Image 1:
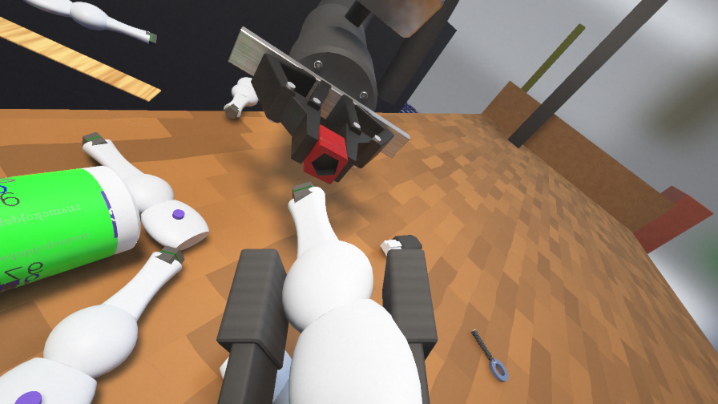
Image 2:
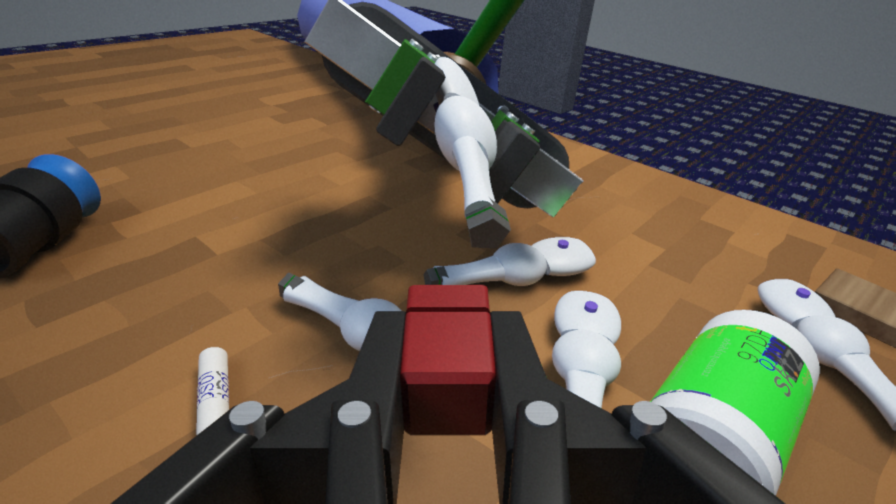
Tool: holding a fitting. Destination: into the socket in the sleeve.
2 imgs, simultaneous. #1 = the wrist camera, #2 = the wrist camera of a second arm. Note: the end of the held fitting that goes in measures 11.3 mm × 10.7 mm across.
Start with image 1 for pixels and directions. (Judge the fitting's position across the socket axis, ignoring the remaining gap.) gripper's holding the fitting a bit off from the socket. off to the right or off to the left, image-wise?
to the left
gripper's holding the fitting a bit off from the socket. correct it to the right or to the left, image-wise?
to the right
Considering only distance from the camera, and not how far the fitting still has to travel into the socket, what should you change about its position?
Move it farther from the camera
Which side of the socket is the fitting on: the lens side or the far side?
the lens side
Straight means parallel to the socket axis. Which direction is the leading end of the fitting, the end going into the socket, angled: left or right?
left
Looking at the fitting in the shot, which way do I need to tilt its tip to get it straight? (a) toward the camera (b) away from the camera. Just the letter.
a
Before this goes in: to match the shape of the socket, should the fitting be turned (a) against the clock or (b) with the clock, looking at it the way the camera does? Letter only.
a
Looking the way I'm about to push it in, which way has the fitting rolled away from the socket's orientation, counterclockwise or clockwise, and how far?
Clockwise, 27.6°.
